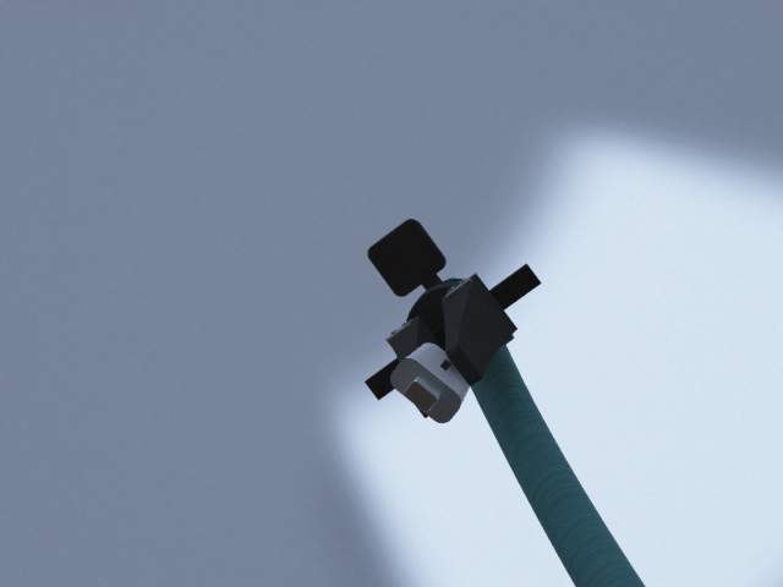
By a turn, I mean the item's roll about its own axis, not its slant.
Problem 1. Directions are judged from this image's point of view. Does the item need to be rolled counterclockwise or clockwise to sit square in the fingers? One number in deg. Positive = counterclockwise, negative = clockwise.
-16
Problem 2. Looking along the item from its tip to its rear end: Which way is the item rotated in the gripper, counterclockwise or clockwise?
counterclockwise
